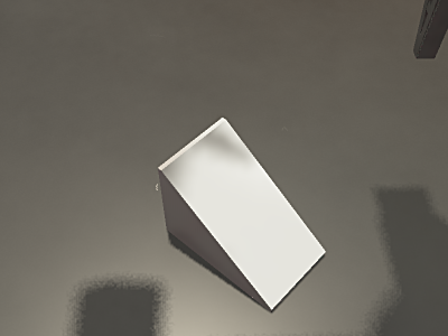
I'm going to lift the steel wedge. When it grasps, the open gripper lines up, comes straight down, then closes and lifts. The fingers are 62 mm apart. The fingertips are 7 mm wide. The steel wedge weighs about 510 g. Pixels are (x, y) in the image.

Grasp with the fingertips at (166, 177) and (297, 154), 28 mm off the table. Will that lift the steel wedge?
No
